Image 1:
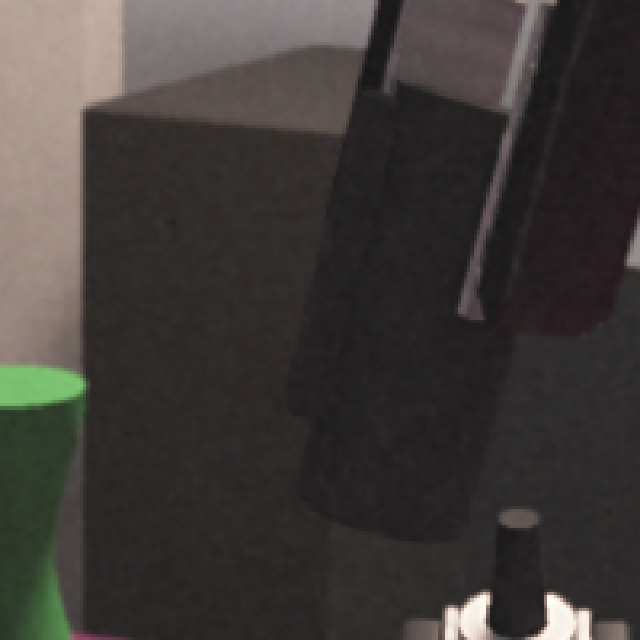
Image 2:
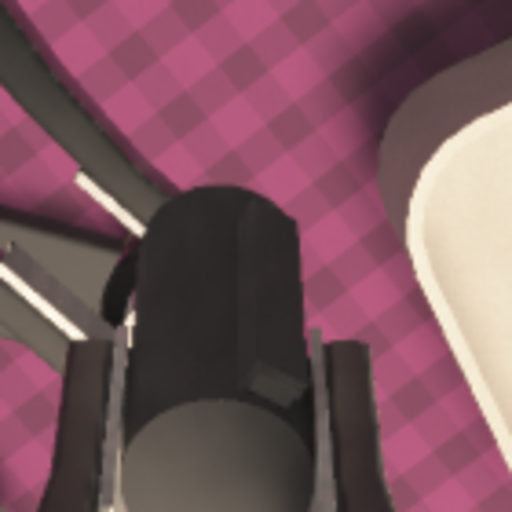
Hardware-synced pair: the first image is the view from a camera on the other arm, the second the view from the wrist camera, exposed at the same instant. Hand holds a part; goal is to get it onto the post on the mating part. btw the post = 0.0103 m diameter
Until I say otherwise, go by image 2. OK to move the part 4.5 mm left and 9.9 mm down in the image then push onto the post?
Not yet. Tilt the part's tail end 21 degrees up in the image, pivoting on its leading end. Then make that move, and push it straight on.
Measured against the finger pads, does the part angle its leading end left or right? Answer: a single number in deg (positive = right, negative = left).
0
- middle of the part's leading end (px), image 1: (379, 510)
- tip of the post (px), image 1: (518, 518)
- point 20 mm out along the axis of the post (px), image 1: (521, 279)
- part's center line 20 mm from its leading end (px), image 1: (447, 254)
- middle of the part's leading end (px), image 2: (219, 254)
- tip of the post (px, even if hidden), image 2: (166, 368)
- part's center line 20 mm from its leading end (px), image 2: (218, 390)
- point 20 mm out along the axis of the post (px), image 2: (150, 424)
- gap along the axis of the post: 2.4 mm
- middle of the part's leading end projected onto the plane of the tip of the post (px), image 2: (220, 249)
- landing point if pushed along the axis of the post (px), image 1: (380, 538)
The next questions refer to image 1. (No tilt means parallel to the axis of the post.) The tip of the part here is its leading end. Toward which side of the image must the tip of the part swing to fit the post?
Right
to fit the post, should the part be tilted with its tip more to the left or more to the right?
right
